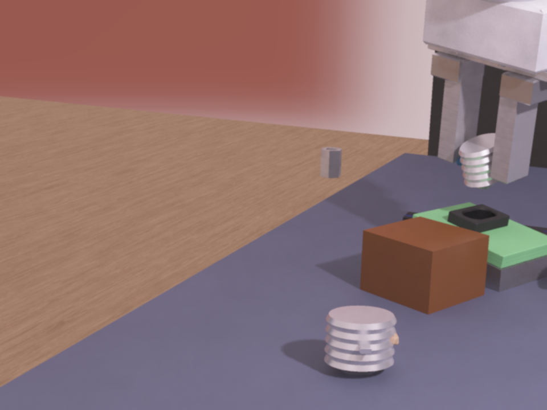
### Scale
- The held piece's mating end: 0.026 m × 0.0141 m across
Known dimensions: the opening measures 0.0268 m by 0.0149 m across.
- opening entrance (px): x=479, y=213
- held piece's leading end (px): x=488, y=184
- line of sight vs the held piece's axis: 65°
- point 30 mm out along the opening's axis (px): x=487, y=172
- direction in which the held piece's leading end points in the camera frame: [0.25, 0.89, 0.39]
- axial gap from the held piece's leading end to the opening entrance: 2.10 cm
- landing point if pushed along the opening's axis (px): x=482, y=212

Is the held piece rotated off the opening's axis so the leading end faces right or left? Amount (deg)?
19° right

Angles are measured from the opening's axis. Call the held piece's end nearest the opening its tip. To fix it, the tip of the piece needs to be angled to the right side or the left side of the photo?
It needs to be angled to the left side.

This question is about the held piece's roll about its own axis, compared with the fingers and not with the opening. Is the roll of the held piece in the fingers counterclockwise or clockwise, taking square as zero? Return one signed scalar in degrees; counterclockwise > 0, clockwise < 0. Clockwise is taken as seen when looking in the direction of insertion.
2

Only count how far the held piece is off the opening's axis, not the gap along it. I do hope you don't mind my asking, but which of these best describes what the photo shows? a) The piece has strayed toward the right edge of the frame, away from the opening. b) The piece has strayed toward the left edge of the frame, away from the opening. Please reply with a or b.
a

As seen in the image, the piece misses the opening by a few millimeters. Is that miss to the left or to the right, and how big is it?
To the right, 1.8 mm

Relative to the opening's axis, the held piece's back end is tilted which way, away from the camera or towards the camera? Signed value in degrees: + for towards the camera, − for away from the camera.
9
